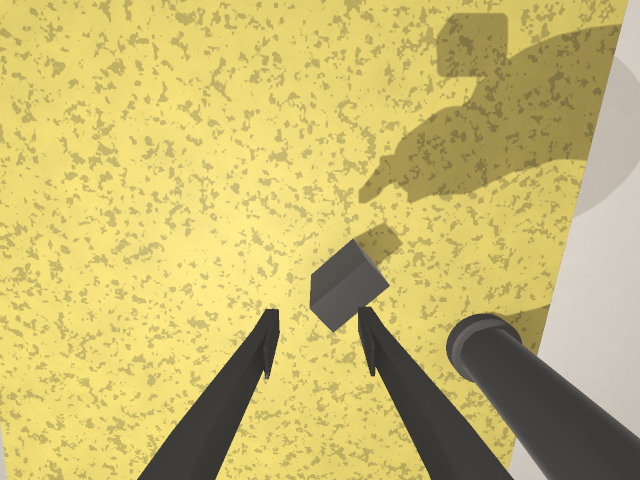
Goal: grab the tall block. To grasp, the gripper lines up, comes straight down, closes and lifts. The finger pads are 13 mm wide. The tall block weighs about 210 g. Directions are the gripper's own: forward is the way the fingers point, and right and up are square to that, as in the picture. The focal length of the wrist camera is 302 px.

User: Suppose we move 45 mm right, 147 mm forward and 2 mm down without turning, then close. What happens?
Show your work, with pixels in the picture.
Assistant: Open fingertips: (343, 253) and (382, 252)
Their height above the table: 76 mm
Way in: clear.
The fingers overlap it by 27 mm from their tips.
They only catch its edge, so the first finger pushes it aside.
Answer: A finger catches its edge, and pushes it aside.
